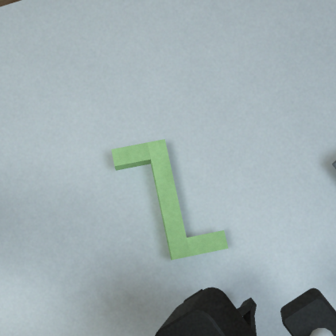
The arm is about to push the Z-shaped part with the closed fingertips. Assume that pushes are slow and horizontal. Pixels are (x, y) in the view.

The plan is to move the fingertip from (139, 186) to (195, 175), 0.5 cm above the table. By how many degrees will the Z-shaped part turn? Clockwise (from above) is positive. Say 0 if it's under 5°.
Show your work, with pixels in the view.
In the view, it goes mostly right.
The center of mass is at (167, 199).
The push's line passes above the center of mass.
Pushing right, above the center of mass, turns it clockwise.
Answer: 35
